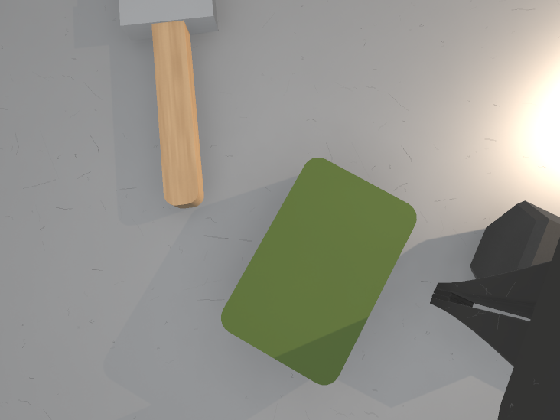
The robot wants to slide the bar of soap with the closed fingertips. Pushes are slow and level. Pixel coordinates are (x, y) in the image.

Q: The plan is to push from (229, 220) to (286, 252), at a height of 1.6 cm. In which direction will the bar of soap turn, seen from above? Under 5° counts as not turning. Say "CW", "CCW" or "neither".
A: neither
